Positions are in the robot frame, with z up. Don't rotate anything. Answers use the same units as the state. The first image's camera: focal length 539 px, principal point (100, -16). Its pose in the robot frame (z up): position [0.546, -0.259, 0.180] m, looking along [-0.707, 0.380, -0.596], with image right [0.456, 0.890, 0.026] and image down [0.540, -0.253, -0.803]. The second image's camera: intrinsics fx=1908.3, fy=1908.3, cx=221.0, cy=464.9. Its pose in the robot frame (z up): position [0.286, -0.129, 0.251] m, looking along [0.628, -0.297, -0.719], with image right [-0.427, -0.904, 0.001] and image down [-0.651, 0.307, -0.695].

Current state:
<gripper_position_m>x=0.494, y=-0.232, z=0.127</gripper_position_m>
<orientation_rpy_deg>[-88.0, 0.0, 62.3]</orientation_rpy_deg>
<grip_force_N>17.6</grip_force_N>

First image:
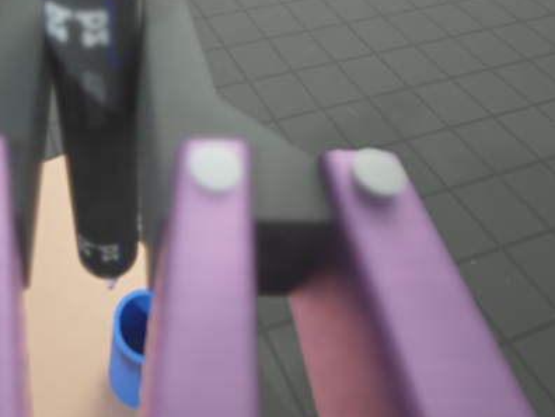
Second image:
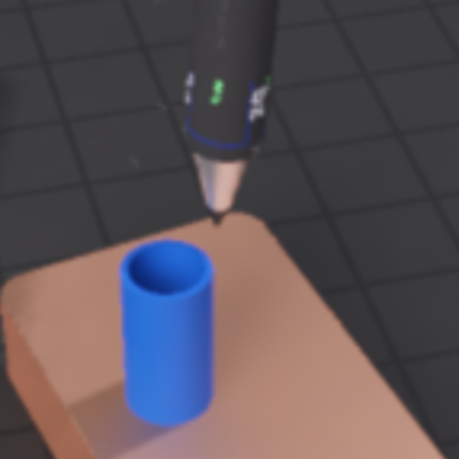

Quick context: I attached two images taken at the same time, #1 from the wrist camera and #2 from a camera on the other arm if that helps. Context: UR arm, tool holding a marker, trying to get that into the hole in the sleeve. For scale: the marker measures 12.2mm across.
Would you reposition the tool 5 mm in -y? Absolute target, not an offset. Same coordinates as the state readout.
x=0.494, y=-0.237, z=0.127
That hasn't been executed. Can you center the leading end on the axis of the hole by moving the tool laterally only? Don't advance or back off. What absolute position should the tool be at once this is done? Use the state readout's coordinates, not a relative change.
x=0.500, y=-0.226, z=0.127
